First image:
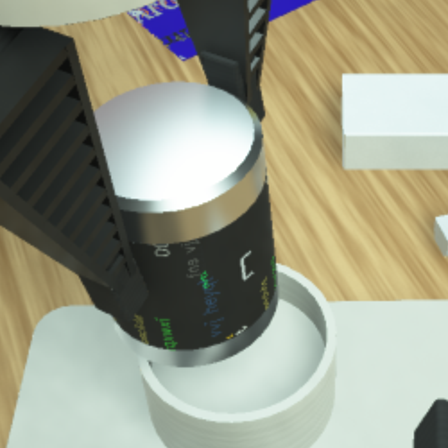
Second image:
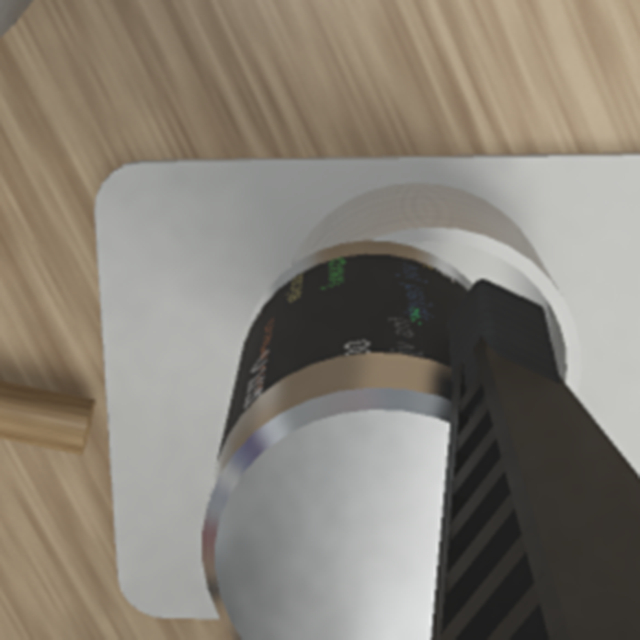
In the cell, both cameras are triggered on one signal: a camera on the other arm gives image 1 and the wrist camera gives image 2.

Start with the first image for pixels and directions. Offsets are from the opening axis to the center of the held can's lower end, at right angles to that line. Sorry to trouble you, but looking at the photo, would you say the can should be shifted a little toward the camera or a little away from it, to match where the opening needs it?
toward
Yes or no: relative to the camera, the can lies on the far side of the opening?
Yes
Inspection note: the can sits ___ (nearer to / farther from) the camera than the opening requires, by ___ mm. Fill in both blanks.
Farther from, 7 mm
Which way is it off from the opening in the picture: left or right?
Left
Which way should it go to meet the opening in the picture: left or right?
Right
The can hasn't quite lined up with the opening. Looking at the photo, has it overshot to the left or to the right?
It has overshot to the left.
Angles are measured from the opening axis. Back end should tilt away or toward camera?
toward
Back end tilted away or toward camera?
away
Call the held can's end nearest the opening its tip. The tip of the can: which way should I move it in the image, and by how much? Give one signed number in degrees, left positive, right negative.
2°
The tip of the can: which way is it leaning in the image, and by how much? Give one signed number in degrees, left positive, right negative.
-2°
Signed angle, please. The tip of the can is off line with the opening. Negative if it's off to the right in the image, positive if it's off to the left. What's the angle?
-2°
